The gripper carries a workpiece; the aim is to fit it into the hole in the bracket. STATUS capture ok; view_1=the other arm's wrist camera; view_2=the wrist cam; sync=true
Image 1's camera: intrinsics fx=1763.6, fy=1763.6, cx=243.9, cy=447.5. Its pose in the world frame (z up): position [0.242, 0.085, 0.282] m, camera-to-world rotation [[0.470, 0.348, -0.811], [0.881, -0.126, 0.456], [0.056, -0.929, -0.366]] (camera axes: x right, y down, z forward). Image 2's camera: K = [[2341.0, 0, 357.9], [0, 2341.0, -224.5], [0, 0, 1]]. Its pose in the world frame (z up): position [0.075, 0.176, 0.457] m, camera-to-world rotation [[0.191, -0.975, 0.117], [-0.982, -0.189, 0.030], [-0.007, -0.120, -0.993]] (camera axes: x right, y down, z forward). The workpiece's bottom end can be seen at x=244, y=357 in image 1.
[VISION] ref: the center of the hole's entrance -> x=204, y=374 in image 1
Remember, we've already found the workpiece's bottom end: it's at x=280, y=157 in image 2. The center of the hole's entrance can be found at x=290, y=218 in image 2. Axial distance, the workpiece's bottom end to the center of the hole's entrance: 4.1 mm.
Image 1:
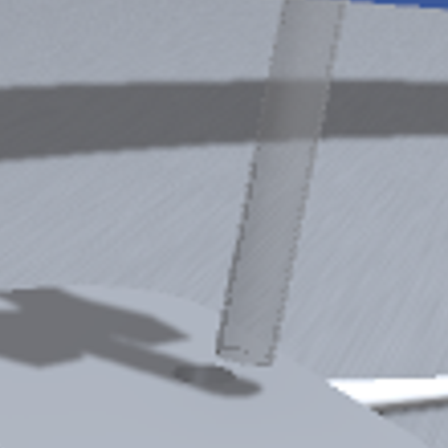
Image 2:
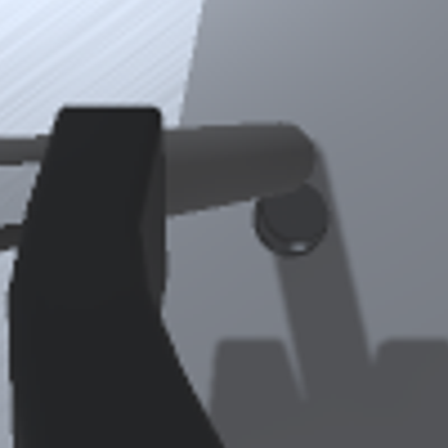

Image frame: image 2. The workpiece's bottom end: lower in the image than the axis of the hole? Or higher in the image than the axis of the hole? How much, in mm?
Higher, 6.4 mm
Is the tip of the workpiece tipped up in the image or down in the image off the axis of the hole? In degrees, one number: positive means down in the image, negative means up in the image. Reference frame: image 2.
1
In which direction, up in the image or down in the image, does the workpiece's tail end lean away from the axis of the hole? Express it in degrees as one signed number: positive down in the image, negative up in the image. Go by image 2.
-1
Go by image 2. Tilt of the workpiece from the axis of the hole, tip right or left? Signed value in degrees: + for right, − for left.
9
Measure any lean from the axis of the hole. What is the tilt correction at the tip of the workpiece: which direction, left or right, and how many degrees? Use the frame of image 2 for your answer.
Left, 9°
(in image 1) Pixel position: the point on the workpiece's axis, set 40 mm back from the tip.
x=309, y=25
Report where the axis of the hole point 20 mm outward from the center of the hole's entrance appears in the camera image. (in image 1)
x=212, y=218
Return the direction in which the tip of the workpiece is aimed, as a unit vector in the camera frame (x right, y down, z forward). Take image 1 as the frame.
[-0.19, 0.94, 0.27]
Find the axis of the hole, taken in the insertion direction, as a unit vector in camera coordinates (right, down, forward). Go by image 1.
[-0.06, 0.93, 0.37]
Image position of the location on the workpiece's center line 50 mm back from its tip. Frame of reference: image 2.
x=158, y=173
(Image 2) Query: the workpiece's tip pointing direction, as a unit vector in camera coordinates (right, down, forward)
[0.17, 0.13, 0.98]
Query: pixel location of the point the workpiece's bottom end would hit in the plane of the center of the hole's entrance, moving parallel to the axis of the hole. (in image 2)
x=281, y=156
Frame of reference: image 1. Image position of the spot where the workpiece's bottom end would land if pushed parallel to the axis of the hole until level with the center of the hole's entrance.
x=242, y=388
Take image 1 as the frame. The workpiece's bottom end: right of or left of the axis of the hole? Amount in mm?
Right, 4.8 mm
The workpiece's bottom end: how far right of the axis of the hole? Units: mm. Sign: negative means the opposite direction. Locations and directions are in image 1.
4.8
